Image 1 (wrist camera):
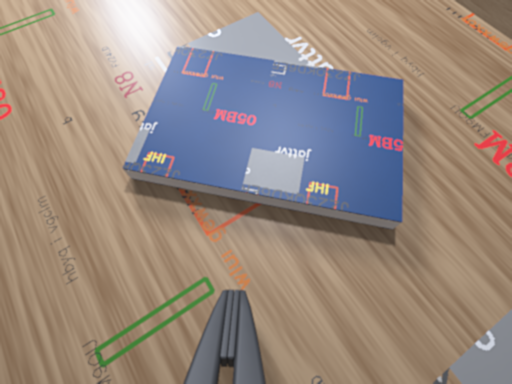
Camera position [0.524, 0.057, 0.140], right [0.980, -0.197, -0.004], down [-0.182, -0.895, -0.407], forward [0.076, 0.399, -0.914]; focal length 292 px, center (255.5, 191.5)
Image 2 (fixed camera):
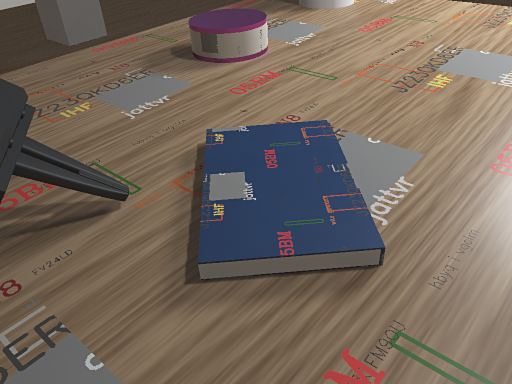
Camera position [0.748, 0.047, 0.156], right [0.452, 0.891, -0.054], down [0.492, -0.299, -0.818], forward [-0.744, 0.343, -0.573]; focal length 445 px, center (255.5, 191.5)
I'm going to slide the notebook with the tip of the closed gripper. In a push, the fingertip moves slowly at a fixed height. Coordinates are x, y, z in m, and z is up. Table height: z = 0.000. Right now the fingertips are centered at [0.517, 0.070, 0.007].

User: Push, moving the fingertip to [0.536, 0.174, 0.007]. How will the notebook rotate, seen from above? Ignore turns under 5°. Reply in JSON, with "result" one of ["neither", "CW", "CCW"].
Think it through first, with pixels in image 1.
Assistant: The push goes from [234, 293] to [236, 99].
In image 1, it goes mostly up.
The center of mass is at [272, 127].
The push's line passes left of the center of mass.
Pushing up, left of the center of mass, turns it clockwise.
Answer: {"result": "CW"}
